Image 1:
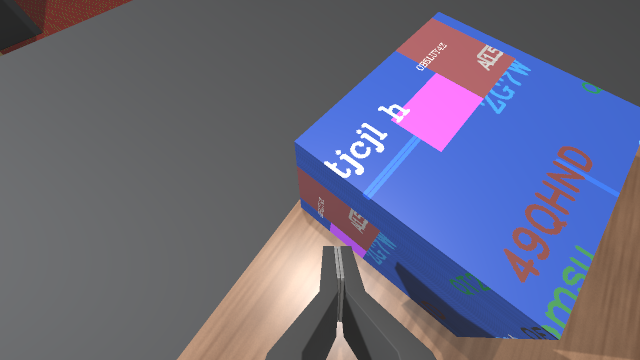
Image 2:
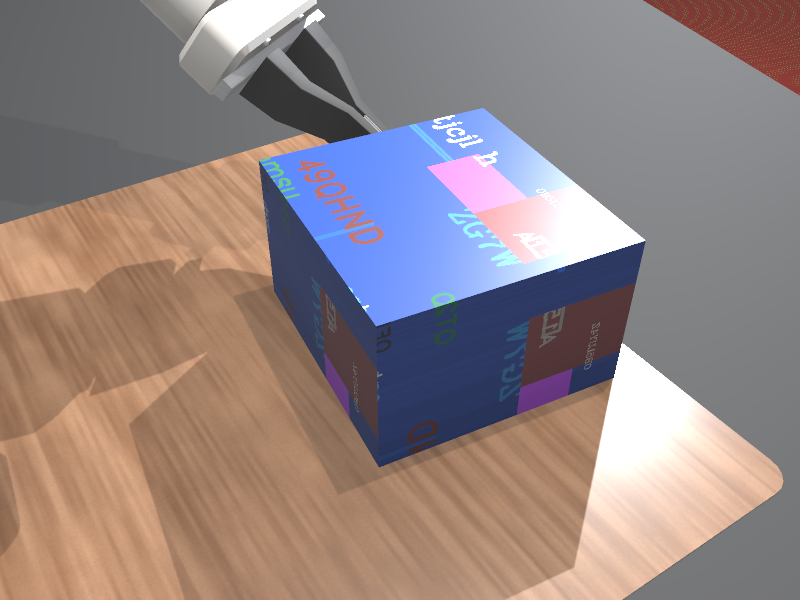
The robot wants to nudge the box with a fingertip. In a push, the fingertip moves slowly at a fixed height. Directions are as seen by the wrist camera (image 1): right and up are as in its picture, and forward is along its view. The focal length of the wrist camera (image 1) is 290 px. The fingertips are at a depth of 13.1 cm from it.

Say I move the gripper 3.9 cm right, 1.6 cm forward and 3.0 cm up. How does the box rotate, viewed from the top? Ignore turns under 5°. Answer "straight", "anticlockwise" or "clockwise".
straight

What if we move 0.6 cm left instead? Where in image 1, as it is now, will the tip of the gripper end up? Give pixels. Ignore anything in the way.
(323, 267)

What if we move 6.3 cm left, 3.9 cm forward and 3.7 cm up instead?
(225, 183)
